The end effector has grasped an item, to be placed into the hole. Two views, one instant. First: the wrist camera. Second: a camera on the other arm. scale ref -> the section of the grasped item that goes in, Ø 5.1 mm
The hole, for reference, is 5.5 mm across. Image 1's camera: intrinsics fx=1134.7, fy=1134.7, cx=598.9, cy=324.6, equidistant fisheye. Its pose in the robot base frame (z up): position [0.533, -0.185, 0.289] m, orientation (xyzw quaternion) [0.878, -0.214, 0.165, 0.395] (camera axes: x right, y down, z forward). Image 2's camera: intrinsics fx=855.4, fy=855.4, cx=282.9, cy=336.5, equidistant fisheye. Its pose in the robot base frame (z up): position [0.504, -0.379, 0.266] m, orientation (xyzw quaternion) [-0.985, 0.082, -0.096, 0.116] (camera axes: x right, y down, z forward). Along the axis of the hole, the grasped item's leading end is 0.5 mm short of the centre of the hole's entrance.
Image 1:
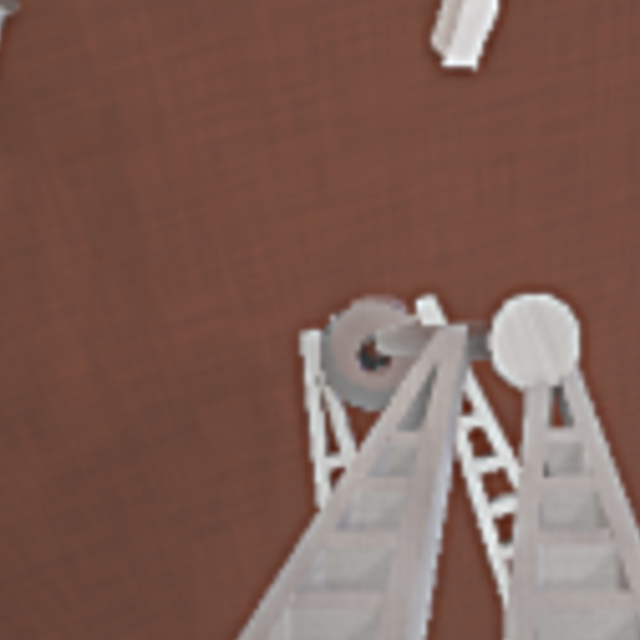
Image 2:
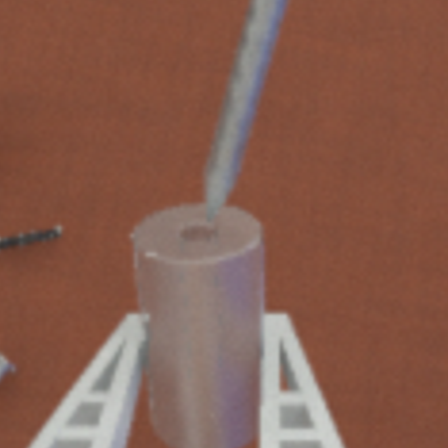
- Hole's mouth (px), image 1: (373, 356)
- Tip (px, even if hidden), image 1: (378, 341)
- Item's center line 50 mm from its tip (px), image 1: (462, 341)
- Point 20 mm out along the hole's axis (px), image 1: (370, 365)
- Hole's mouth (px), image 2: (197, 230)
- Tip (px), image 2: (209, 220)
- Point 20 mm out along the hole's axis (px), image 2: (191, 105)
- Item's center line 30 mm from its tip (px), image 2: (258, 37)
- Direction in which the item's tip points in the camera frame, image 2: [-0.27, 0.80, 0.54]
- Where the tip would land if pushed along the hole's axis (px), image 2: (209, 223)
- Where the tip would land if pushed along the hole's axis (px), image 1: (378, 341)

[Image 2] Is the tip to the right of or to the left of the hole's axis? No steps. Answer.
Right

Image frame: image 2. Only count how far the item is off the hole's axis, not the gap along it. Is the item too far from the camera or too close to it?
Too far from the camera, by 2.2 mm.

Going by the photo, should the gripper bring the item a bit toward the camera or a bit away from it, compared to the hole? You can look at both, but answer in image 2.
A bit toward the camera, 2.2 mm.

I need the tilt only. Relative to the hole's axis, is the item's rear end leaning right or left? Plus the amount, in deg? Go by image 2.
Right, 15°

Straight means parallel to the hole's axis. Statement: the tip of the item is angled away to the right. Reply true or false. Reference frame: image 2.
false

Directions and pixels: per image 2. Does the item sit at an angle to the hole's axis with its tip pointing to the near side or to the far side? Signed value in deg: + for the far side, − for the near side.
2

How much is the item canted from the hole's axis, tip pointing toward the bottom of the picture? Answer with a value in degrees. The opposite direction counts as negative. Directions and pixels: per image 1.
3

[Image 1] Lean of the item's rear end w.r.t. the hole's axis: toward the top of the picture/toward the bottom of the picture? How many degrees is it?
Up, 3°
